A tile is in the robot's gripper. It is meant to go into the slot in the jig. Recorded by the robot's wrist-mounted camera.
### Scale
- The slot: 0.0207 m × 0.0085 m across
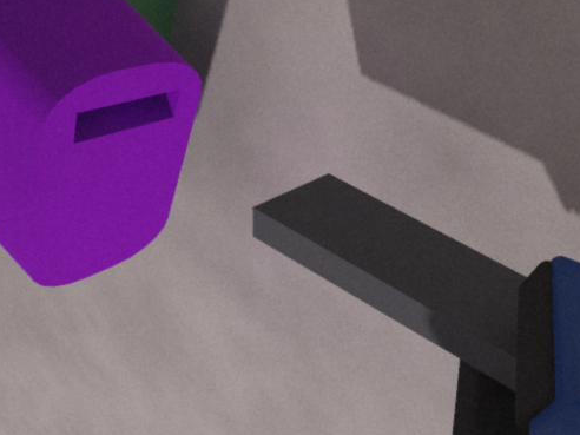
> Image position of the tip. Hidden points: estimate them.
(292, 203)
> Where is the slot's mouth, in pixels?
(129, 115)
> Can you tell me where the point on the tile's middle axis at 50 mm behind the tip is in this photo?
(499, 318)
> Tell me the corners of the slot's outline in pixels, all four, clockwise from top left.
(76, 113), (180, 89), (174, 117), (73, 143)
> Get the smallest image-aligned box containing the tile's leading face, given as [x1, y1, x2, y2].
[251, 172, 328, 236]
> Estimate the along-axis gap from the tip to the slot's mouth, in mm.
37.8 mm
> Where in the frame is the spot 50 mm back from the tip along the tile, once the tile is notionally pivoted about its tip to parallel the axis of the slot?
(467, 380)
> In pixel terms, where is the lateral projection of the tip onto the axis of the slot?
(252, 242)
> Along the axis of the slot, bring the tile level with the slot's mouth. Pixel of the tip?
(168, 78)
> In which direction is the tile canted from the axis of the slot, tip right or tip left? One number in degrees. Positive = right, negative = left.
-12
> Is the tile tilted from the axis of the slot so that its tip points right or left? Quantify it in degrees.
Left, 12°
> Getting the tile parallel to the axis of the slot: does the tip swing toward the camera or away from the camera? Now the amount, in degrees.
Toward, 17°
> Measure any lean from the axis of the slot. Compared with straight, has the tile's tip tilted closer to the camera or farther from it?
Farther from the camera.
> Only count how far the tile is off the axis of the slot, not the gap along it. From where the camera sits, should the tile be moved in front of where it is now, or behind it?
behind
